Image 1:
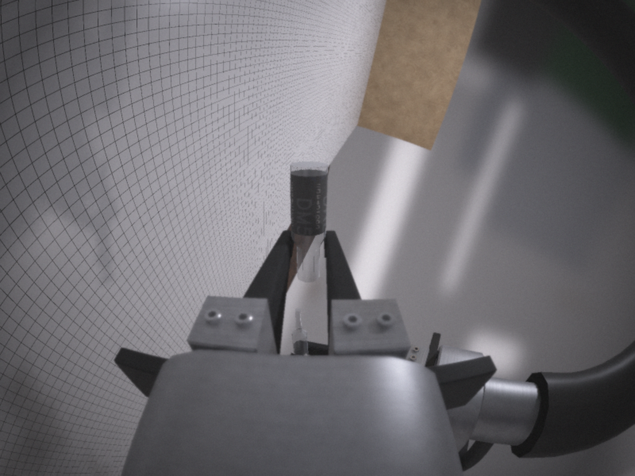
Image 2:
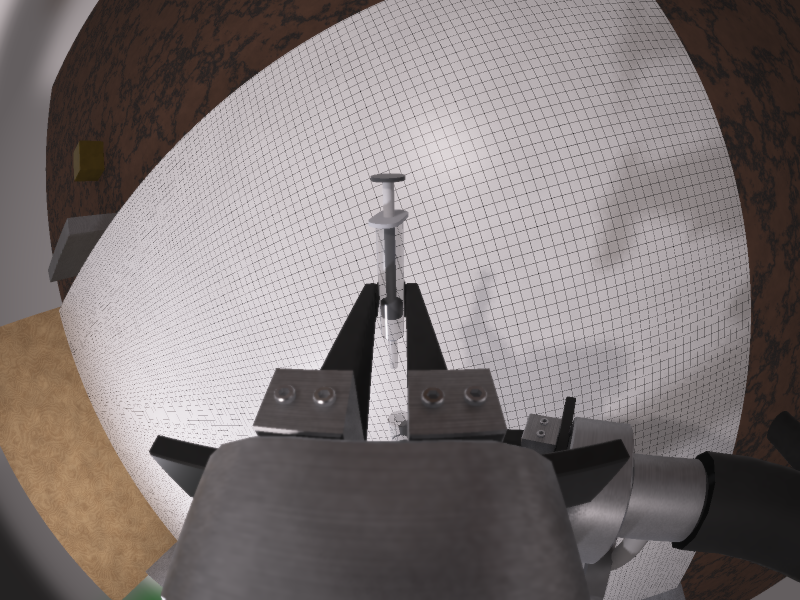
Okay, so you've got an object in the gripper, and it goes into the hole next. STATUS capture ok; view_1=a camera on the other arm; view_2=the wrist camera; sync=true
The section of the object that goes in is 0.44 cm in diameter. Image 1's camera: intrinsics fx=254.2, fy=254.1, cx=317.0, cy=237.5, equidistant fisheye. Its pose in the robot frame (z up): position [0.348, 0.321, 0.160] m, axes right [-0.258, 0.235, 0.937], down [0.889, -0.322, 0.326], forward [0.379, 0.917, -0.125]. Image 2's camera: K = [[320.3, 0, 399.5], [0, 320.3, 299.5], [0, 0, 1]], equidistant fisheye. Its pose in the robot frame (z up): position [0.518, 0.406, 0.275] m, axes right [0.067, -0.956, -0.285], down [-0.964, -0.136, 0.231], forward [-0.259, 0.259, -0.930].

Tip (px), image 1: (298, 309)
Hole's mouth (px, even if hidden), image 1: (308, 276)
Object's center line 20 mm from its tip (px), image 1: (299, 334)
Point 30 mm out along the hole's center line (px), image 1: (308, 316)
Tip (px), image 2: (393, 366)
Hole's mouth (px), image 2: (399, 418)
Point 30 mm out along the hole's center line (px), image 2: (393, 373)
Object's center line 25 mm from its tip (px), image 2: (392, 323)
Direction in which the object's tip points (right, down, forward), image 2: [0.01, 0.86, 0.51]
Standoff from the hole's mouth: 27.9 mm
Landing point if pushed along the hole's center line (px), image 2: (399, 407)
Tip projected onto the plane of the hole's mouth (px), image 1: (296, 272)

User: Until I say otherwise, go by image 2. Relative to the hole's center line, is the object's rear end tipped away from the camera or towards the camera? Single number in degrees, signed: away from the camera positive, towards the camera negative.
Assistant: -5

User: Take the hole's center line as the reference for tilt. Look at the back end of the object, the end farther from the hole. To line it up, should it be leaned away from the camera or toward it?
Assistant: Away

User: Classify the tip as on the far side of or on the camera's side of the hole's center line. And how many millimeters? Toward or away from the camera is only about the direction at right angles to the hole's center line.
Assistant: 7.7 mm to the far side

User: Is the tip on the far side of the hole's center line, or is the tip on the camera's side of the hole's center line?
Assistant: Far side

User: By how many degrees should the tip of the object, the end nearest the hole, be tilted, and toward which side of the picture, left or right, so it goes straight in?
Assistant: 4° to the right

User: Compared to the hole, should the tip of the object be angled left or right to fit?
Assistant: Right.

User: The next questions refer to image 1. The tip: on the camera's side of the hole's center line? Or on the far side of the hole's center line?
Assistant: Far side
